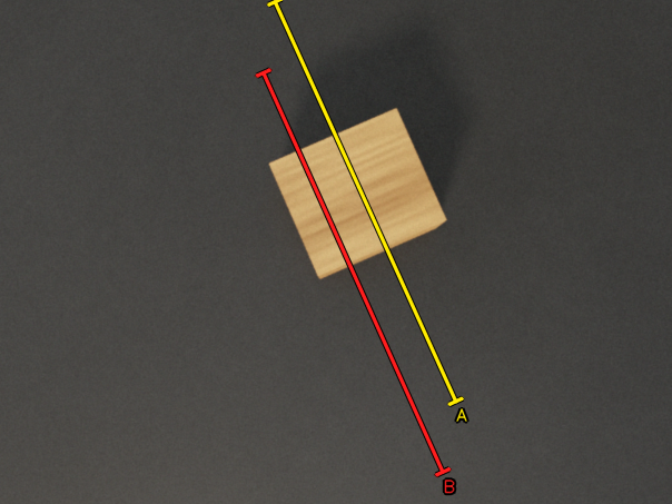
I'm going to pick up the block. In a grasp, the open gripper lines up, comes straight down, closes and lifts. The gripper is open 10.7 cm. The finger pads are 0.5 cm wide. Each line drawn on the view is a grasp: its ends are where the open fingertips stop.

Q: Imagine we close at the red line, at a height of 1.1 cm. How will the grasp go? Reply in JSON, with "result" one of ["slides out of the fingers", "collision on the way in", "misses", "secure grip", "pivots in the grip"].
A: {"result": "secure grip"}
